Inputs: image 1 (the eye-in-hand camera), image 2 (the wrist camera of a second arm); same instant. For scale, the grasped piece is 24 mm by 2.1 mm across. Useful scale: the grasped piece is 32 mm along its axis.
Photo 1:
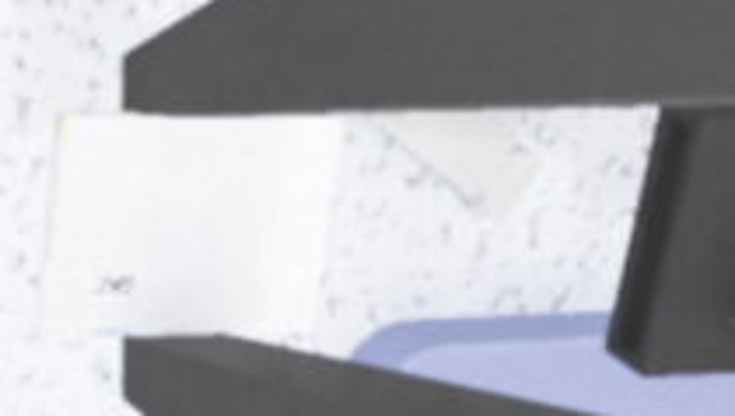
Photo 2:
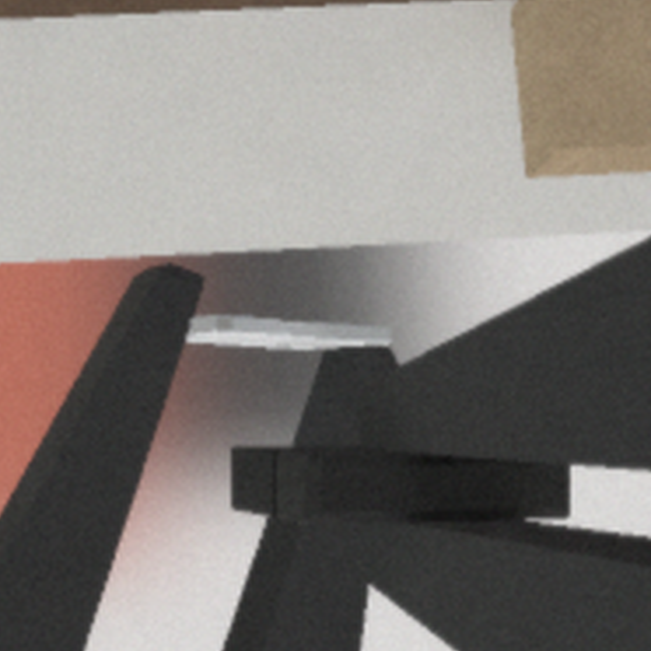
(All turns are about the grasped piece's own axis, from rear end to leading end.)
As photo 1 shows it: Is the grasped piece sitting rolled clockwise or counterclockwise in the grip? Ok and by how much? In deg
16° clockwise
